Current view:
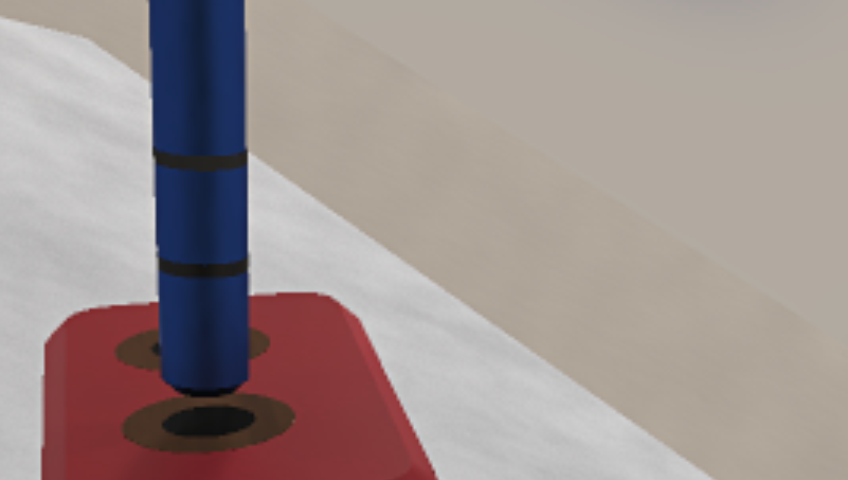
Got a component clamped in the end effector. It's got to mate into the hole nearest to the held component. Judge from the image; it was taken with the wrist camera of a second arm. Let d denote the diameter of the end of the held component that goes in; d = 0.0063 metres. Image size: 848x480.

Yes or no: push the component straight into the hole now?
No. Tilt the component's rear end 4° to the left, pivoting on its tip. Then guide it straight in.
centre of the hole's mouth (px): [209, 421]
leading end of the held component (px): [205, 388]
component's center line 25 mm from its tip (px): [197, 36]
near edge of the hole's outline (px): [210, 437]
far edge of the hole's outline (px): [207, 406]
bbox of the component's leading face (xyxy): [174, 378, 236, 397]
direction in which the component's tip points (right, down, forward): [-0.06, 0.92, 0.38]
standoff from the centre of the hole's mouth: 3 mm
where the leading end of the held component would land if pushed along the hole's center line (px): [209, 421]
